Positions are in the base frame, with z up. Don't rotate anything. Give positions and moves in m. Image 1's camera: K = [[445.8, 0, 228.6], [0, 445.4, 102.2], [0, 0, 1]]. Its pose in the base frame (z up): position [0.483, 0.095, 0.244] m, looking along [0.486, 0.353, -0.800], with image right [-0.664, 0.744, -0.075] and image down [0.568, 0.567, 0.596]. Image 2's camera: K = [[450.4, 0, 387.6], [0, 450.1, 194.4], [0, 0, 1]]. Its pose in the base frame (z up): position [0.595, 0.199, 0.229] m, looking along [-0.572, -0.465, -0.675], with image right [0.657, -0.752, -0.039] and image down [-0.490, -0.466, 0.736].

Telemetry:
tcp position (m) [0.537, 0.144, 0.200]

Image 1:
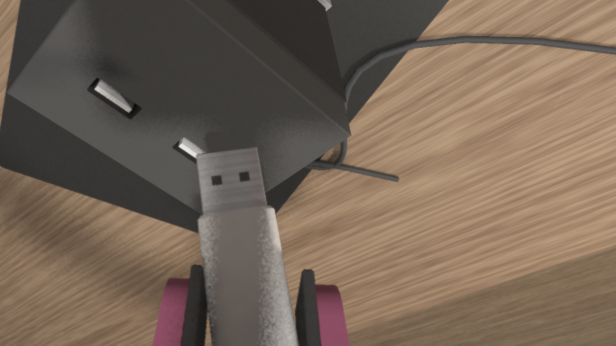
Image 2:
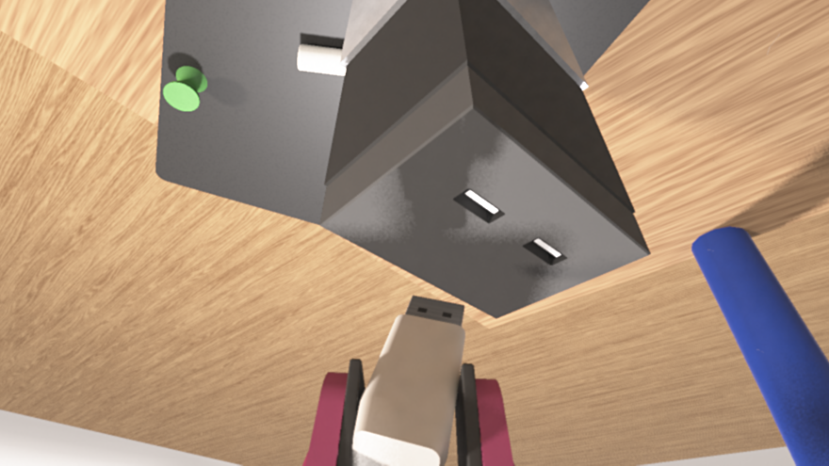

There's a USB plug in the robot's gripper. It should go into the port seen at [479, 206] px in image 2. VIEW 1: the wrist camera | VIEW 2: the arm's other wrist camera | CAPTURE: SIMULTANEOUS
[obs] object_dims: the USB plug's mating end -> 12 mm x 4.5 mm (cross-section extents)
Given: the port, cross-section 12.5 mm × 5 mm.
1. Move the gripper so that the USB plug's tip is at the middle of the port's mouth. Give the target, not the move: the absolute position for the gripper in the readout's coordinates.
[0.555, 0.148, 0.184]
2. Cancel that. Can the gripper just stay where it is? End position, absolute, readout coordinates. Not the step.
[0.537, 0.144, 0.200]
